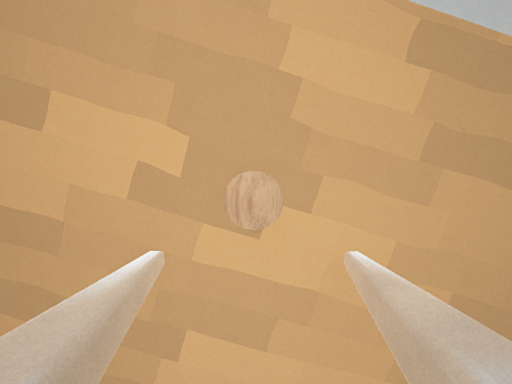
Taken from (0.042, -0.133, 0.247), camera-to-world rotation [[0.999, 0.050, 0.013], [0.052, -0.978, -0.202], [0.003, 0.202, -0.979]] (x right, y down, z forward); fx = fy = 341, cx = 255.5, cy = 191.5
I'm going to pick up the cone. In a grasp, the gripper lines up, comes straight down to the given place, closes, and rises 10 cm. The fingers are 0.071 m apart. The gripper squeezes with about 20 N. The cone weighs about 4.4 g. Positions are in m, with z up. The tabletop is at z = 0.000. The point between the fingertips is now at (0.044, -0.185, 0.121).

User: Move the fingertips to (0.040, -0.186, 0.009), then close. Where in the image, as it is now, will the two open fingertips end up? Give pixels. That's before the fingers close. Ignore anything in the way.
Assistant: (198, 197) and (297, 198)

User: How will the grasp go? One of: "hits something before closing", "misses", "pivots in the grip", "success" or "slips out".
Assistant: slips out

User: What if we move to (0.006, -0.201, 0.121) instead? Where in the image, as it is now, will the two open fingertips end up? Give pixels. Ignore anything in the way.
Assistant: (69, 290) and (246, 290)

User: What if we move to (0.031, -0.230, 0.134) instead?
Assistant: (120, 379) and (306, 379)

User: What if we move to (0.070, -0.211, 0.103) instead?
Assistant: (230, 298) and (384, 299)

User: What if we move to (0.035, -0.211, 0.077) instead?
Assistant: (168, 271) and (300, 271)

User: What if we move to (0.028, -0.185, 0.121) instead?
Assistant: (122, 255) and (303, 256)

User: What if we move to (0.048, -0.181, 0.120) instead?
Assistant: (174, 248) and (354, 249)

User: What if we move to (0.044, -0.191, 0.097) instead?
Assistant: (177, 248) and (329, 248)
